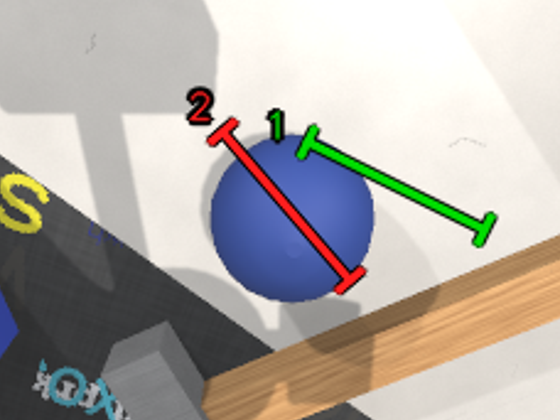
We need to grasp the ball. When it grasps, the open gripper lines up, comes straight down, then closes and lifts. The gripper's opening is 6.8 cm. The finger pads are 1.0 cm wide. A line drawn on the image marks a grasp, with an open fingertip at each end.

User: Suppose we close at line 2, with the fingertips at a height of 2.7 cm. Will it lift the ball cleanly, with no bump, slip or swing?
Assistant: Yes.
